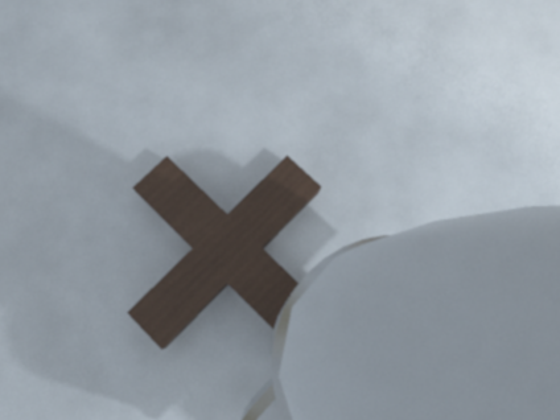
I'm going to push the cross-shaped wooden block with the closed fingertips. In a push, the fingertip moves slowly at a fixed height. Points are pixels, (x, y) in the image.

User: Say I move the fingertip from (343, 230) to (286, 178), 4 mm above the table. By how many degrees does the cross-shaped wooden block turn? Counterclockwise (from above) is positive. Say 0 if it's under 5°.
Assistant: 22
